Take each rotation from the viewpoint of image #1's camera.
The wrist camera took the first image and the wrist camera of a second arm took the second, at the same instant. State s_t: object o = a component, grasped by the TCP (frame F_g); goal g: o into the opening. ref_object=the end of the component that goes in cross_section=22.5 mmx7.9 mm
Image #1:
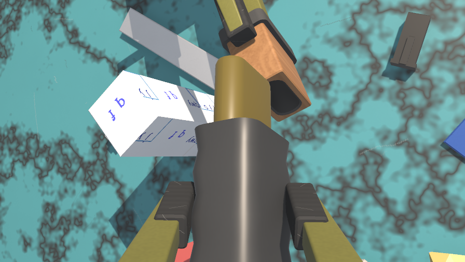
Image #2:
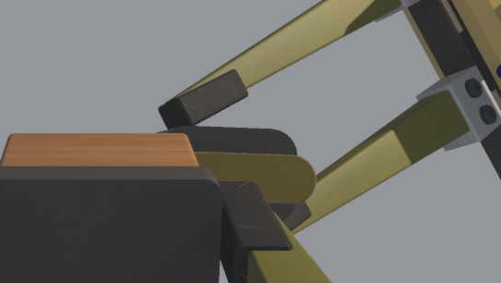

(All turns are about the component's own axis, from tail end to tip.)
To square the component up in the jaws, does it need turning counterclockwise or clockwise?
clockwise

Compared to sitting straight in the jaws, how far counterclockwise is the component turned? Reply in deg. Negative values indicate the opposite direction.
29
